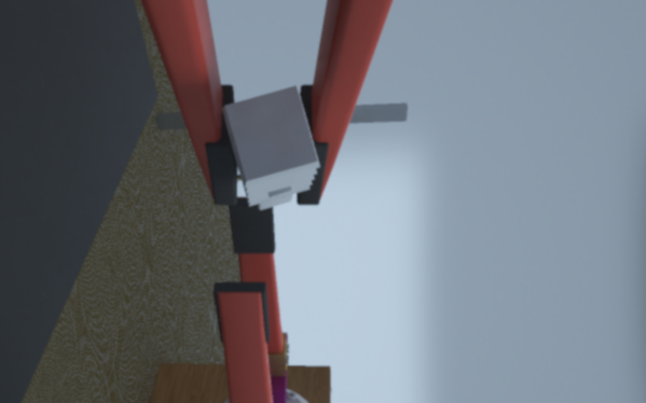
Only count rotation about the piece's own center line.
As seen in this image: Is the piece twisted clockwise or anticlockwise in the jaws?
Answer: Anticlockwise
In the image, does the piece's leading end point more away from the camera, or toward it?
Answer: Away
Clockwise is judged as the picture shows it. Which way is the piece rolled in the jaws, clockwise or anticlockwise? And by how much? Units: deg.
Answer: Anticlockwise, 16°
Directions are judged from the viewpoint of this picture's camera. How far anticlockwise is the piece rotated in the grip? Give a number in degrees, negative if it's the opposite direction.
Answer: 16
